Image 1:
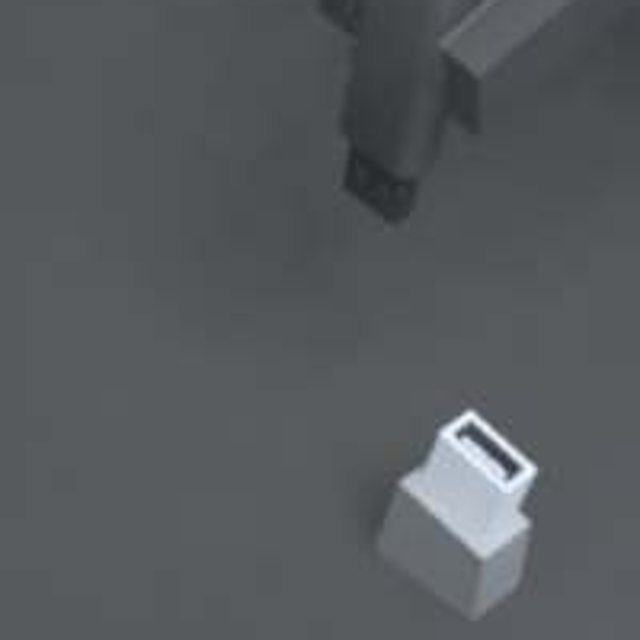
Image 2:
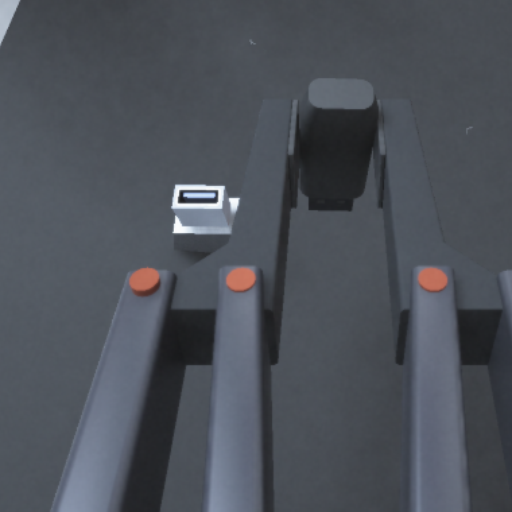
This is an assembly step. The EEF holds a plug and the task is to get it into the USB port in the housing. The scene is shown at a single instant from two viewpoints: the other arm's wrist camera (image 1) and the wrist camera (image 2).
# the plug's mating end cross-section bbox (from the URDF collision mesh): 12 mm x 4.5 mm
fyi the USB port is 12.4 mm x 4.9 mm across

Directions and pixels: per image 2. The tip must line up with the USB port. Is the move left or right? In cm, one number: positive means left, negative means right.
3.6
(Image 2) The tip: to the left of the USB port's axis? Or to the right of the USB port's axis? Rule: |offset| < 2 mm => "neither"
right
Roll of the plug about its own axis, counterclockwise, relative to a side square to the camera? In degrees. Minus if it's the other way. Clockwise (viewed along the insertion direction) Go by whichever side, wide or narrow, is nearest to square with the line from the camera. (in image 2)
5
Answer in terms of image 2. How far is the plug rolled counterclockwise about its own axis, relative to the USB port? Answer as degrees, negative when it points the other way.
1
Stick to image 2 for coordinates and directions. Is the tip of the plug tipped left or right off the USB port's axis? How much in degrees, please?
4° left
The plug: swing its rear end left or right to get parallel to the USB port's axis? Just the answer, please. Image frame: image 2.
left
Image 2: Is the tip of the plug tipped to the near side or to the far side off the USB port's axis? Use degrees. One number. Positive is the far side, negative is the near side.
-1
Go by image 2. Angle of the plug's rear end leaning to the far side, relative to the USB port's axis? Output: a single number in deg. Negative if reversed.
1
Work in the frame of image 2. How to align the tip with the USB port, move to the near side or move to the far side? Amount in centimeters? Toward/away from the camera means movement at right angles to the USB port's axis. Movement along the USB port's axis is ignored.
2.1 cm to the far side
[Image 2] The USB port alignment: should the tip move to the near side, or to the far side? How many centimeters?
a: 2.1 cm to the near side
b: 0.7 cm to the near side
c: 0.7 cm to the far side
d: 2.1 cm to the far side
d
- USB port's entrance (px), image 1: (488, 451)
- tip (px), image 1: (376, 201)
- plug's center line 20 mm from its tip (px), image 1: (396, 106)
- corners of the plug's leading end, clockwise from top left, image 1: (341, 187), (359, 176), (411, 216), (393, 228)
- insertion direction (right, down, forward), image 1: [-0.22, 0.55, 0.81]
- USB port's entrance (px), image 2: (198, 196)
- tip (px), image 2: (330, 203)
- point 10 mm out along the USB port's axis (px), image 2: (191, 182)
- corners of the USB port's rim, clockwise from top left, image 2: (179, 189), (219, 189), (217, 204), (177, 203)
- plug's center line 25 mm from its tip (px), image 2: (334, 157)
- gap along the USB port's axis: 1.7 cm
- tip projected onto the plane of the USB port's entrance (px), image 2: (330, 227)
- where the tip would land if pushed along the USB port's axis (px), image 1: (354, 274)
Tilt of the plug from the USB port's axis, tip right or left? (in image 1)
right
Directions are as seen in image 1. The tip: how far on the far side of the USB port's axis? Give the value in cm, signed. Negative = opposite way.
2.8
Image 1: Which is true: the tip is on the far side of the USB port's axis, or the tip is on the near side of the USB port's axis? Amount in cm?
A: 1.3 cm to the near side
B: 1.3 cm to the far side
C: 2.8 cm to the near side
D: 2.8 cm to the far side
D
